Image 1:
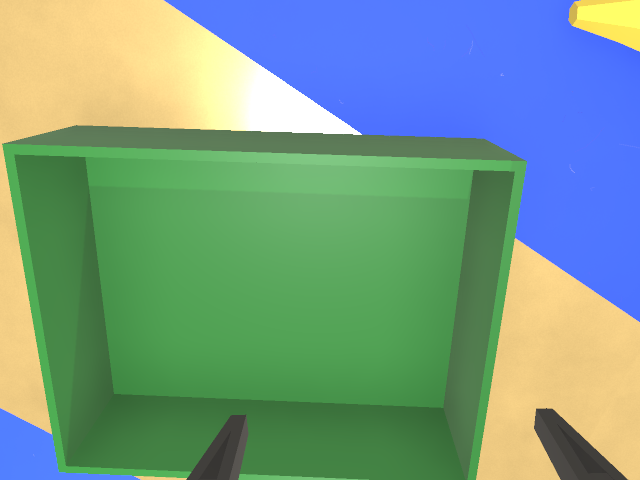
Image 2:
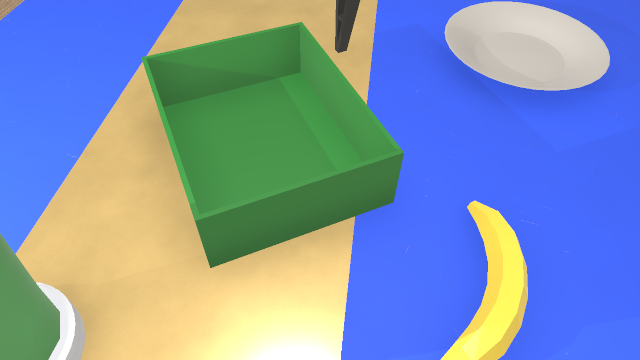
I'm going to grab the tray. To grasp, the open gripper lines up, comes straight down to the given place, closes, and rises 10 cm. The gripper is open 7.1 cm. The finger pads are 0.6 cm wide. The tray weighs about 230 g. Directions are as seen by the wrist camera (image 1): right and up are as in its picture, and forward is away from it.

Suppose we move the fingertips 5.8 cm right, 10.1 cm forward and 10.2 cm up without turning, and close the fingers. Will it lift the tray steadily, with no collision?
No

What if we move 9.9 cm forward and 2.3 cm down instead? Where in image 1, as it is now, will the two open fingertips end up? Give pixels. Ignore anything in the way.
(278, 397) and (440, 393)

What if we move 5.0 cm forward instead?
(267, 373) and (474, 368)

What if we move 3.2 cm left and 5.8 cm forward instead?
(180, 367) and (377, 362)
